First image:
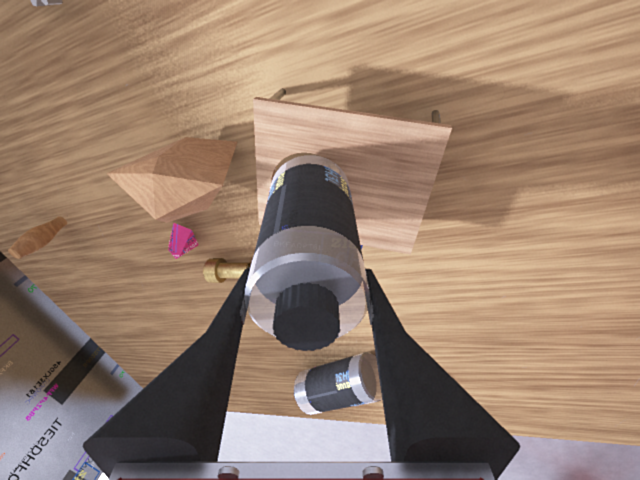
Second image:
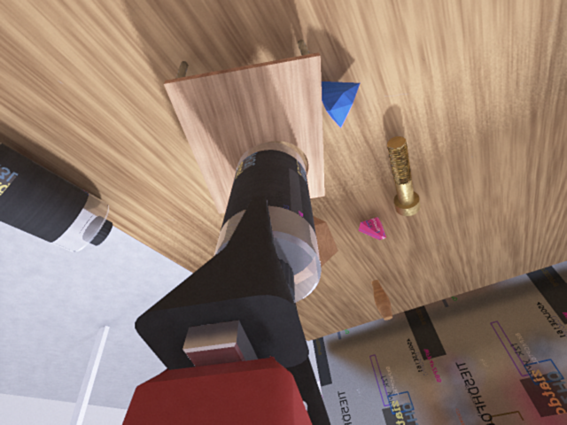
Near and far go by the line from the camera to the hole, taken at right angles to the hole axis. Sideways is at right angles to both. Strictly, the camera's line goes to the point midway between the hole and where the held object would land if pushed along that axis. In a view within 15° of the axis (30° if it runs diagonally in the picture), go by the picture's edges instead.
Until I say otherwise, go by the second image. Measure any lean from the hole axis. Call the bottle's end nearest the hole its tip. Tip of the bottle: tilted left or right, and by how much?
Right by 5°
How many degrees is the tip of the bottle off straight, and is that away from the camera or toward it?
13°, away from the camera
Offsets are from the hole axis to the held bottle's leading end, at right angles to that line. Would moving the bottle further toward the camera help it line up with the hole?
No
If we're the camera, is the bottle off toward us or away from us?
toward us
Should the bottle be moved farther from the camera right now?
Yes
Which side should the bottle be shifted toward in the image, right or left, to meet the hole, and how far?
Right, 3 mm
